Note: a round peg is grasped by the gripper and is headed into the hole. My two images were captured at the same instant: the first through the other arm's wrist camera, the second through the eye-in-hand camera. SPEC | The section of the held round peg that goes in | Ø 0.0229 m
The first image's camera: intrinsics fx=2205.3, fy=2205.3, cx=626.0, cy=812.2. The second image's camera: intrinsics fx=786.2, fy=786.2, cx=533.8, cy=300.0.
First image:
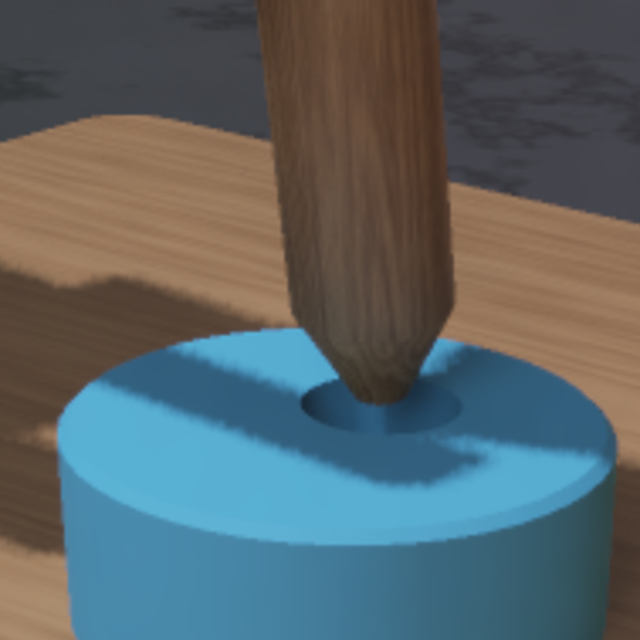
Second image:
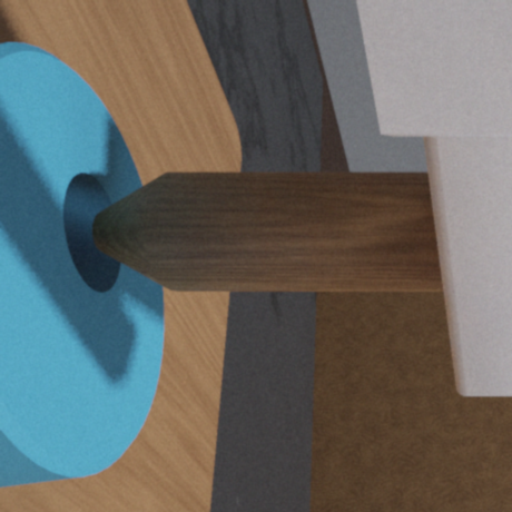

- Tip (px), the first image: x=381, y=392
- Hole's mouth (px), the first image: x=381, y=403
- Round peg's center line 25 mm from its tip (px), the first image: x=366, y=226
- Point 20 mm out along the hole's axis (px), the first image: x=382, y=266
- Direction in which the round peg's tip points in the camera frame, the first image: [0.01, 0.78, 0.62]
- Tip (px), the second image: x=103, y=231
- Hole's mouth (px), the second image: x=94, y=233
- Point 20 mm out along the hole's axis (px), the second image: x=201, y=222
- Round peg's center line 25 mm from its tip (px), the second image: x=233, y=231
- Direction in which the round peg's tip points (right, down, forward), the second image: [-1.00, 0.00, 0.00]
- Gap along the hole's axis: 1.7 mm
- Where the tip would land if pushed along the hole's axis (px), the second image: x=94, y=232
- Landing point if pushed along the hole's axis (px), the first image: x=381, y=403
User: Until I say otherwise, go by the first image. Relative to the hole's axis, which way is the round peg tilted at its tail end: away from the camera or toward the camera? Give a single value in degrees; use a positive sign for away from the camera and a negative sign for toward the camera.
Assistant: -7
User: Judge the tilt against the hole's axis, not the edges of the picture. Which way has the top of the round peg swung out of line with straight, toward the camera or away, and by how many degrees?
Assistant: Toward the camera, 7°
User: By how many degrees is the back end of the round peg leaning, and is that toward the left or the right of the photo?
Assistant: 5°, toward the left.
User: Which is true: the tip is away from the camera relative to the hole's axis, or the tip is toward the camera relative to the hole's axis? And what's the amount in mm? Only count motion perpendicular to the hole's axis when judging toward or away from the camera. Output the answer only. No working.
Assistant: 0.0 mm
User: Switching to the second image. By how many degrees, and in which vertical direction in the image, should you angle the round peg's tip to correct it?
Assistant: 6° down
